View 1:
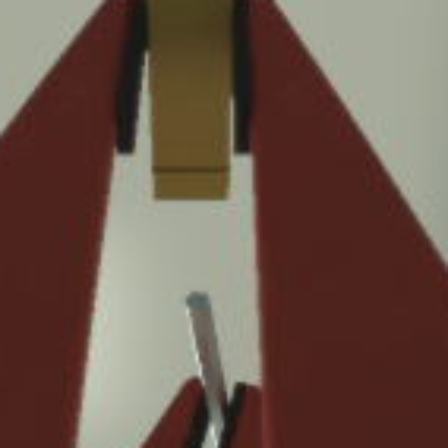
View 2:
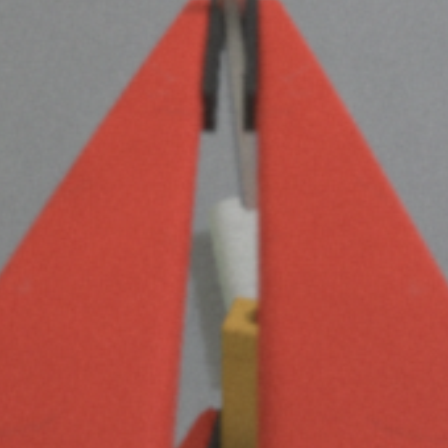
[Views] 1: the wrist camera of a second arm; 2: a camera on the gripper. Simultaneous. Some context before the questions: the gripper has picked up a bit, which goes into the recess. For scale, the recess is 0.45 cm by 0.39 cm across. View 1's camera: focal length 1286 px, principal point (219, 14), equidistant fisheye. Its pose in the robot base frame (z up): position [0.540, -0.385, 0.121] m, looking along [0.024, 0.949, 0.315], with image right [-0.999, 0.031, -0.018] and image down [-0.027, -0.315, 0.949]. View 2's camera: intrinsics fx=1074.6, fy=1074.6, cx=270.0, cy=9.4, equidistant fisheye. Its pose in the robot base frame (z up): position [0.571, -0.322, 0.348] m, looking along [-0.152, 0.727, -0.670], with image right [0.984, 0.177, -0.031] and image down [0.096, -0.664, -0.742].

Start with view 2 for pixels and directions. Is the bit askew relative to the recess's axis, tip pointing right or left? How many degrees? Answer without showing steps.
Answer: Right, 6 degrees
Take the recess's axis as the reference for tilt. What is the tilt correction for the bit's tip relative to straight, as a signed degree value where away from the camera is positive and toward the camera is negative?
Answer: +2°
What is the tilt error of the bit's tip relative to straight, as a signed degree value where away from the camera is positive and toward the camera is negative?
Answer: -2°
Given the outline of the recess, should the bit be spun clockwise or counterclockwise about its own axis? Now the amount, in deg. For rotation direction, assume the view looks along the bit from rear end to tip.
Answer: Hard to tell from this view: somewhere between 26 degrees clockwise and 9 degrees counterclockwise. I'd look again from closer, or from another side.
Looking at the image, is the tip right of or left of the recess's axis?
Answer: Left
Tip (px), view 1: (197, 299)
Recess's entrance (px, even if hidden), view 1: (190, 177)
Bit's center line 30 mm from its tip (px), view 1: (219, 414)
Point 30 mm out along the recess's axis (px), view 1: (192, 317)
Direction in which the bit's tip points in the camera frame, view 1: [-0.11, -0.78, -0.61]
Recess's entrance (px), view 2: (257, 316)
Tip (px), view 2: (253, 206)
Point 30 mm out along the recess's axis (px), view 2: (262, 161)
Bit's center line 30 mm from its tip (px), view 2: (233, 23)
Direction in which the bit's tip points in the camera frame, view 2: [0.08, 0.93, 0.36]
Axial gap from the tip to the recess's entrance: 23.2 mm
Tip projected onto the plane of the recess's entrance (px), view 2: (250, 323)
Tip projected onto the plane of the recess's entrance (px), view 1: (196, 189)
